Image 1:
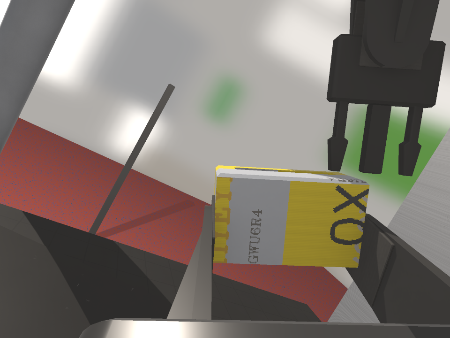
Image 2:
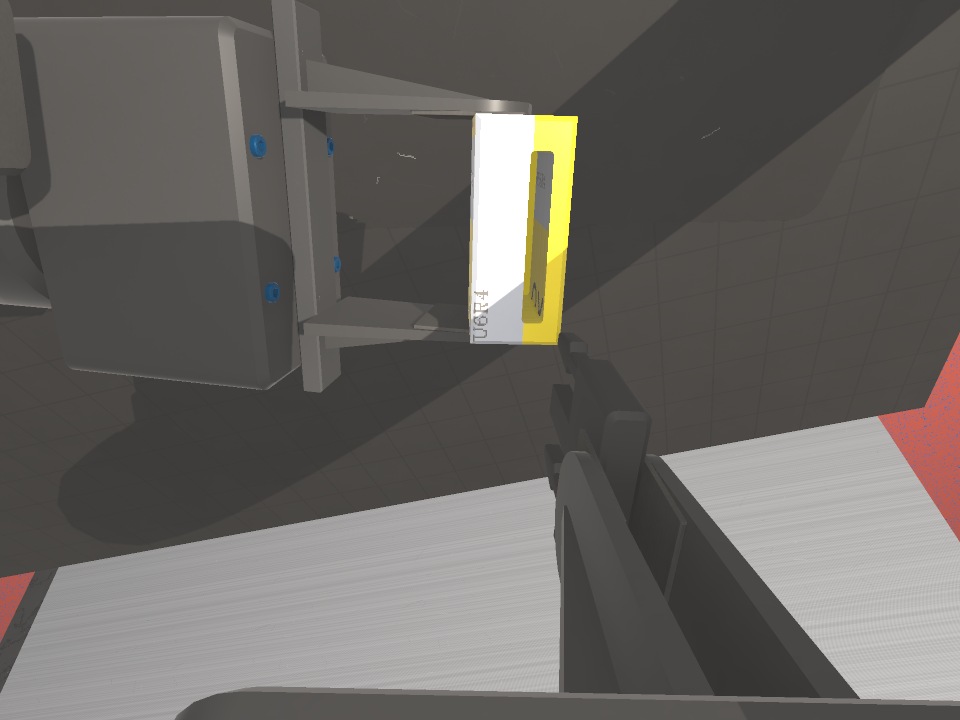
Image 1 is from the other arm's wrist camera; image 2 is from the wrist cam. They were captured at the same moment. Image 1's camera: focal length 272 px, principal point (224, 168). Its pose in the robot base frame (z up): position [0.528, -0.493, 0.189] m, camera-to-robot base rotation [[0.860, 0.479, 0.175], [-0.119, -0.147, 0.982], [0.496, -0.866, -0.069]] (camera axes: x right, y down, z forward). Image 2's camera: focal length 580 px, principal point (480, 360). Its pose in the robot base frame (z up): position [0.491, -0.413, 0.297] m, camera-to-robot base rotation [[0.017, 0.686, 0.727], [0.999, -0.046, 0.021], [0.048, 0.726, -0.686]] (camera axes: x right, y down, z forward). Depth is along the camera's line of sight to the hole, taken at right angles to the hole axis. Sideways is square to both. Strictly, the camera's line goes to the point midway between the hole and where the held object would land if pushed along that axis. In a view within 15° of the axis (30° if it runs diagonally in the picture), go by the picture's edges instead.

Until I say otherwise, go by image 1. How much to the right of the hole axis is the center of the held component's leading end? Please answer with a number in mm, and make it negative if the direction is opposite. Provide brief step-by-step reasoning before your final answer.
Leading end at (369, 172), hole at (284, 171)
Gap along the axis ≈ 0.2 mm
Pushed straight in, it lands at (369, 173)
Its miss has a component of 84.1 px right
Scale that way ≈ 2.78 px/mm
Offset = 84.1 / 2.78 = 30.3 mm
Final answer: +30.3

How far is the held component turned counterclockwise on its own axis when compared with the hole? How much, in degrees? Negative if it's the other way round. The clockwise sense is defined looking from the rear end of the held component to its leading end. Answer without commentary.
-3

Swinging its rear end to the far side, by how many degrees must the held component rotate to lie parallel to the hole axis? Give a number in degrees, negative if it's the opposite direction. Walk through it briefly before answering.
If it were straight, the held component would be seen about 84° from end-on
It's seen about 84° from end-on
Its rear end leans 84 - 84 = 0°
Final answer: 0

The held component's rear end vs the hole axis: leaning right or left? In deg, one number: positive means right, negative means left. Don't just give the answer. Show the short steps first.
Leading end at (369, 172)
30 mm back along its center line: (380, 96)
If it were straight, that would be at (380, 96)
The difference has a component of 0.2 px right
At about 2.92 px/mm, that's 0.2 / 2.92 = 0.1 mm
Its rear end leans asin(0.1 / 30) = 0° that way
Final answer: 0

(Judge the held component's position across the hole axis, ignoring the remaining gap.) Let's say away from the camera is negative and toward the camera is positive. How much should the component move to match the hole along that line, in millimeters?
+22.3 mm

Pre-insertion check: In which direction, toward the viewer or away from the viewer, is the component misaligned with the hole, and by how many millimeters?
Away from the viewer, 22.3 mm
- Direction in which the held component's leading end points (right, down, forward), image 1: [-0.07, 0.99, 0.14]
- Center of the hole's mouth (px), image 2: (537, 241)
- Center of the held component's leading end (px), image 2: (559, 397)
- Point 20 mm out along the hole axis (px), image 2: (551, 258)
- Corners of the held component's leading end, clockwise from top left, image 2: (559, 332), (576, 333), (559, 457), (543, 456)
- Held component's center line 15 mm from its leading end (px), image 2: (570, 425)
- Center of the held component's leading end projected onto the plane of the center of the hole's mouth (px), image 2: (559, 397)
